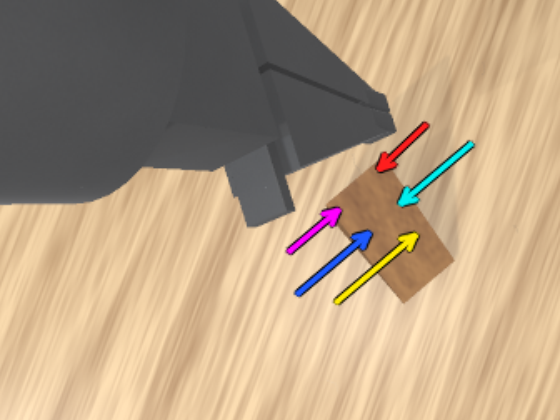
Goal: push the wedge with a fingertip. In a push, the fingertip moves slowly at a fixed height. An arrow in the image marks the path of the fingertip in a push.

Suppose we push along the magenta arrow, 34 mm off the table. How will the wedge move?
It slides, and turns clockwise by about 15° (seen from above).
